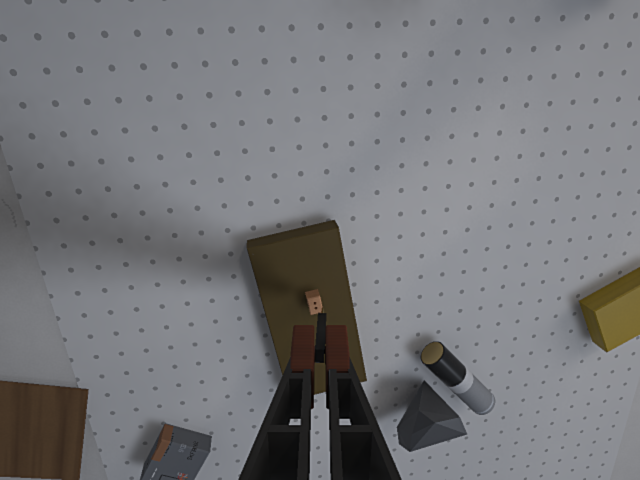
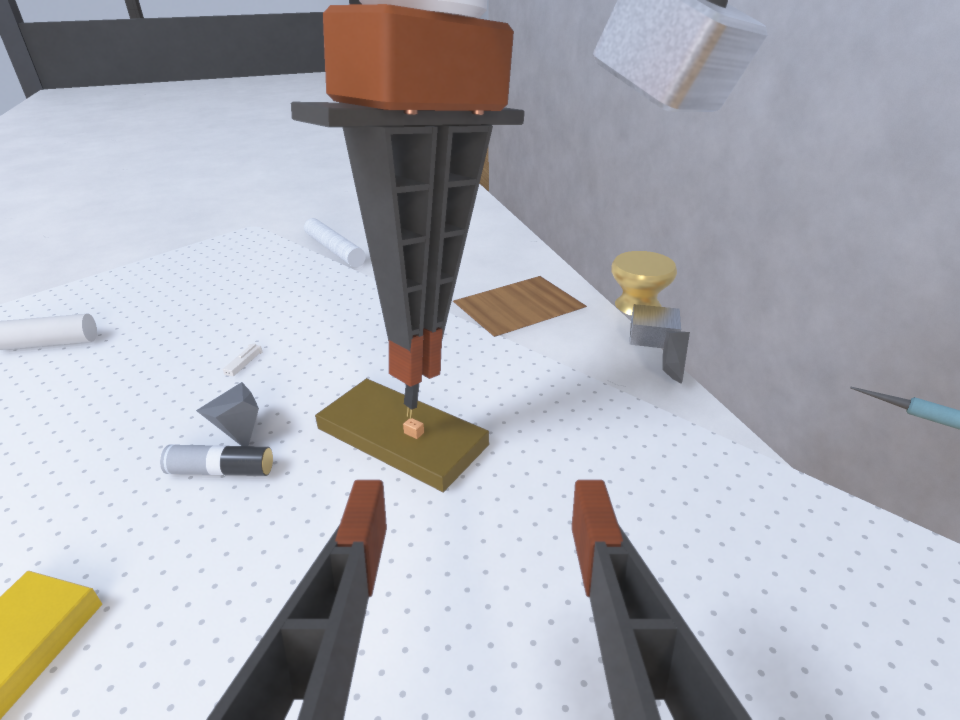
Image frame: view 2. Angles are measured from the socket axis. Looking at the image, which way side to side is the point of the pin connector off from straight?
Left
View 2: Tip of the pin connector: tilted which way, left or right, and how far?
10° to the left
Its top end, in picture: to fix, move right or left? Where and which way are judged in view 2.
left
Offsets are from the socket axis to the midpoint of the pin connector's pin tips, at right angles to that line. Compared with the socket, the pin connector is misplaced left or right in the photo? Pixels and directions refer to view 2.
Left
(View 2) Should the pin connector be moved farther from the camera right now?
Yes
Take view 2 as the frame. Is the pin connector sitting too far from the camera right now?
No
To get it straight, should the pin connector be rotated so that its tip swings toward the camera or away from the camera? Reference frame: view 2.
Away from the camera
